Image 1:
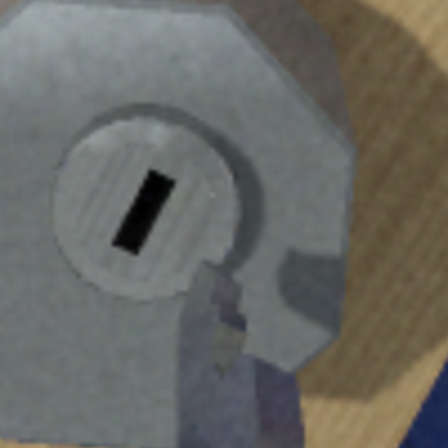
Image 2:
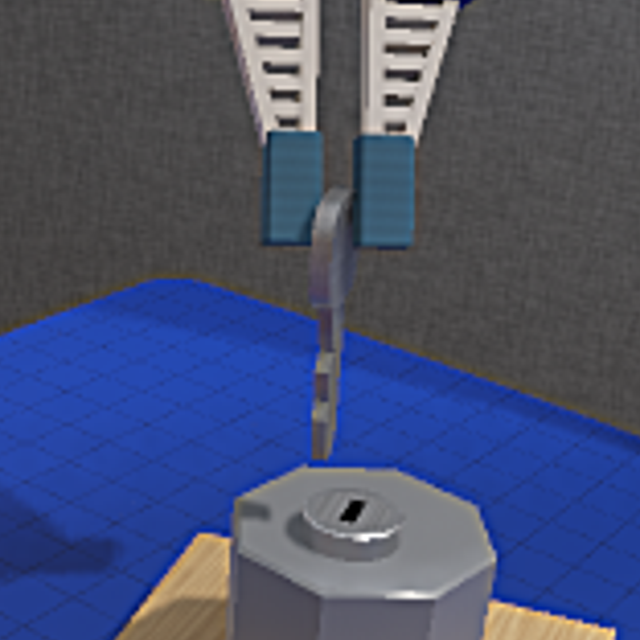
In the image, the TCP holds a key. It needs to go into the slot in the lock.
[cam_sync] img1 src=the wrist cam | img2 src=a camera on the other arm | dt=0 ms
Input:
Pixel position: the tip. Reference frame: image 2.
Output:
(321, 456)

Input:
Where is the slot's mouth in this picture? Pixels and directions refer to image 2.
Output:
(353, 511)

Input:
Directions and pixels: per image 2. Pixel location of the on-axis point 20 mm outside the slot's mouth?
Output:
(363, 416)

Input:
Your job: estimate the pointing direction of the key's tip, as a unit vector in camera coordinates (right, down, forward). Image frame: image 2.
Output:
[-0.06, 0.83, 0.56]

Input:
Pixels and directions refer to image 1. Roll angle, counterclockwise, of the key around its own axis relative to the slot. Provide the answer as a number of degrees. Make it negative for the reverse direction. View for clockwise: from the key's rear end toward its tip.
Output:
+1

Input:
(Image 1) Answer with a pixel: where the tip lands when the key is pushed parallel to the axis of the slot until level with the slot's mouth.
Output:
(210, 232)

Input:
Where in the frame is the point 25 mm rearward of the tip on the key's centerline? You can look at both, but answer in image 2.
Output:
(330, 331)

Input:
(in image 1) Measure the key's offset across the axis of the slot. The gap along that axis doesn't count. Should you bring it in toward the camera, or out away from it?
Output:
In toward the camera

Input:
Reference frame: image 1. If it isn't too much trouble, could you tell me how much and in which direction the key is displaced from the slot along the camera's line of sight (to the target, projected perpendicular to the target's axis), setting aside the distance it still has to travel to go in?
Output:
2 mm away from the camera

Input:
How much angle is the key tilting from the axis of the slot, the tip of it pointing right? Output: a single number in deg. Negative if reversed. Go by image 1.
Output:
-1

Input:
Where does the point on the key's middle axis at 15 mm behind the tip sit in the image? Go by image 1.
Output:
(212, 348)

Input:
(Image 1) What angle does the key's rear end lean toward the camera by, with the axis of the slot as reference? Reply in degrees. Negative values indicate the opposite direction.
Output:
-1

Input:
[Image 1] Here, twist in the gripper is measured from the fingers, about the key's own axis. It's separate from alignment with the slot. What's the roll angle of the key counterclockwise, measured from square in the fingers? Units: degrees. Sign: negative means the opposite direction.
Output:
-26

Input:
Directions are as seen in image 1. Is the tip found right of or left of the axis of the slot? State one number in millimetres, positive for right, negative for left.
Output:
+7

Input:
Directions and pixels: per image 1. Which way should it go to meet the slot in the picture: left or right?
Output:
Left

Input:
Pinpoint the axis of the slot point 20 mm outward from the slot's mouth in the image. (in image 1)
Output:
(133, 296)

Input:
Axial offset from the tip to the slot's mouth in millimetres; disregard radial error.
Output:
11 mm

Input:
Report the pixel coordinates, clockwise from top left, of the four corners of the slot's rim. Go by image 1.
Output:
(150, 167), (177, 180), (137, 256), (110, 243)

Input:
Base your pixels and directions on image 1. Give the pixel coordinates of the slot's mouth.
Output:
(143, 212)

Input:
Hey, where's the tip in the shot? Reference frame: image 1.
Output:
(209, 275)

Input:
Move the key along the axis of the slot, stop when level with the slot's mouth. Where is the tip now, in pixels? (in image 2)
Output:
(316, 506)

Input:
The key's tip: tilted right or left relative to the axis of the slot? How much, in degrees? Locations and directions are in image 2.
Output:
1° right

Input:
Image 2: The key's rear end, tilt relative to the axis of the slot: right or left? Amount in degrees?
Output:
1° left
